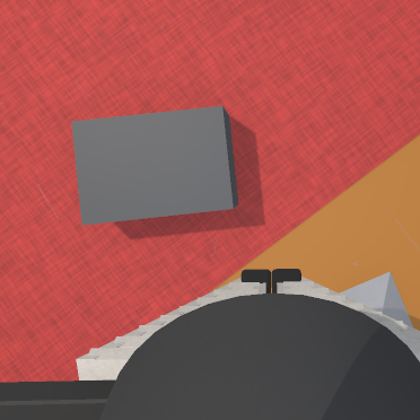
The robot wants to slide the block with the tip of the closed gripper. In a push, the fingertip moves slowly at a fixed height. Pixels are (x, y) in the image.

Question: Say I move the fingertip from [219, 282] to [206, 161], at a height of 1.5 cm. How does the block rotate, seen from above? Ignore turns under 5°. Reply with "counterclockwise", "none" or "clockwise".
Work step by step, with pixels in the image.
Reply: In the image, it goes mostly up.
The center of mass is at [161, 165].
The push's line passes right of the center of mass.
Pushing up, right of the center of mass, turns it counterclockwise.
Answer: counterclockwise
